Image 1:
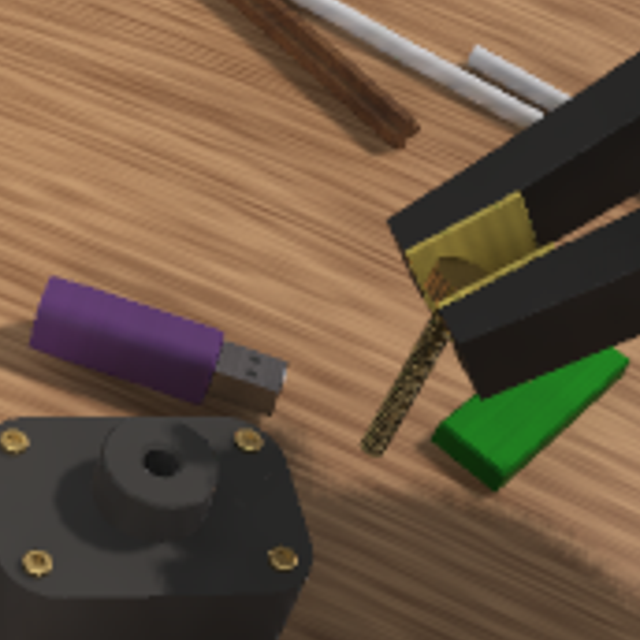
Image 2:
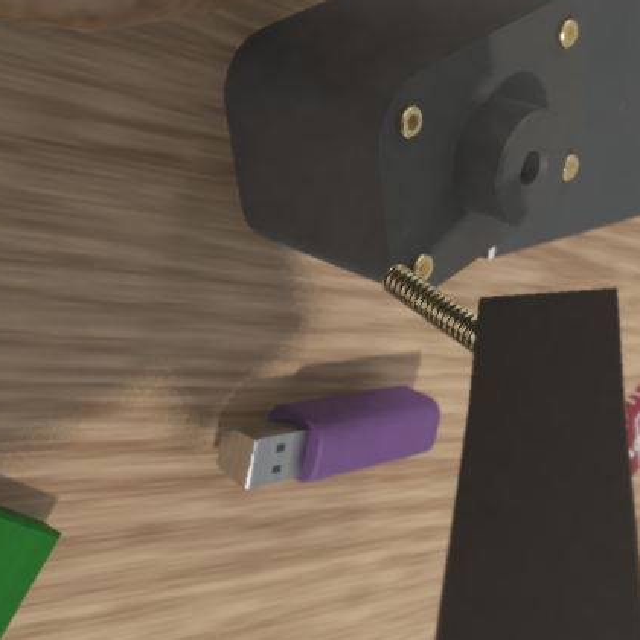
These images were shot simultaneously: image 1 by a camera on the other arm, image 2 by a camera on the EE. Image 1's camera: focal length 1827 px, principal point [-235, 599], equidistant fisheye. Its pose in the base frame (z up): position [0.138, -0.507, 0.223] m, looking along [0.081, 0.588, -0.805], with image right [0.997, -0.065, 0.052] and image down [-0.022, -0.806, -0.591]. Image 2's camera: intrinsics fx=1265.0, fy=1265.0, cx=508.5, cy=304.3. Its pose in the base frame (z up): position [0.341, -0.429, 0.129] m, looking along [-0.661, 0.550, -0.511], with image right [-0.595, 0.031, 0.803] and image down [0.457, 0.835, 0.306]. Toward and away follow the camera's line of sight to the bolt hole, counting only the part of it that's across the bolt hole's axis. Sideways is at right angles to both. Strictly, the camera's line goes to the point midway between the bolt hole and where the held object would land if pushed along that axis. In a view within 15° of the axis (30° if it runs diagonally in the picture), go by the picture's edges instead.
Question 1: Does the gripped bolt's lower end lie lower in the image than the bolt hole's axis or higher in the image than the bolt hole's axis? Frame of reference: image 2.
lower

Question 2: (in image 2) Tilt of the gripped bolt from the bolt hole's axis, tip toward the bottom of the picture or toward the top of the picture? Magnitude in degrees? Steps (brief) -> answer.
Tip at [393, 277]
10 mm back along its center line: [447, 315]
If it were straight, that would be at [457, 302]
The difference has a component of 15.4 px toward the bottom of the picture
At about 8.43 px/mm, that's 15.4 / 8.43 = 1.8 mm
Its back end leans asin(1.8 / 10) = 10° that way, so its tip points toward the top of the picture
Answer: 10 degrees up

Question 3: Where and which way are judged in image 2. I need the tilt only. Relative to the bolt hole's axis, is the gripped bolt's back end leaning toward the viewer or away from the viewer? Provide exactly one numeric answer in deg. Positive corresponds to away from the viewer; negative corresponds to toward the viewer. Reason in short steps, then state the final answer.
Tip at [393, 277]
10 mm back along its center line: [447, 315]
If it were straight, that would be at [457, 302]
The difference has a component of 3.5 px toward the viewer
At about 4.65 px/mm, that's 3.5 / 4.65 = 0.8 mm
Its back end leans asin(0.8 / 10) = 5° that way, so its tip points away from the viewer
Answer: -5

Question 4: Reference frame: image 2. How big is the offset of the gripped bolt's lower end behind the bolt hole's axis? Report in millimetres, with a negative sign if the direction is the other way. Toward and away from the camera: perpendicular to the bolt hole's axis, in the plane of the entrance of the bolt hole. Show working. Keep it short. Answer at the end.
Image 2: tip at [393, 277], bolt hole at [534, 169]
Image 1: tip at [371, 449], bolt hole at [161, 459]
Let g be the gap along the axis, d the offset away from image 2's camera, and s the offset downward in image 2
s ≈ 19.3 mm
In image 2 it looks -12.6 mm out along the axis: 0.85 g + 0.52 d - 0.03 s = -12.6
In image 1 it looks 28.4 mm across the axis (right is positive): -0.98 d + 0.19 s = 28.4
Solving: g = 1.3 mm, d = -25.2 mm
Answer: -25.2

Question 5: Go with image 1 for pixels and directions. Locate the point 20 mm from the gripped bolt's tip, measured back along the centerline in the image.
[430, 345]

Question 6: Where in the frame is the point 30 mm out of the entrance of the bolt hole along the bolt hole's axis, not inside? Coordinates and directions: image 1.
[211, 307]

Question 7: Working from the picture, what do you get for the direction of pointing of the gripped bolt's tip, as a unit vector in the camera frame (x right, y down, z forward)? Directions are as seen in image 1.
[-0.21, 0.67, 0.71]

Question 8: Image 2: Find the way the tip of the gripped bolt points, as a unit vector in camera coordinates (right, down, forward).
[-0.69, -0.46, 0.56]

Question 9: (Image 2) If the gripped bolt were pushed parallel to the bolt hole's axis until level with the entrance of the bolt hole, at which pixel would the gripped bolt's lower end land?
[384, 273]

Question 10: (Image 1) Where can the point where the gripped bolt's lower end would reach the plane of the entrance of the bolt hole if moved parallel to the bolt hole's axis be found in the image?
[368, 455]
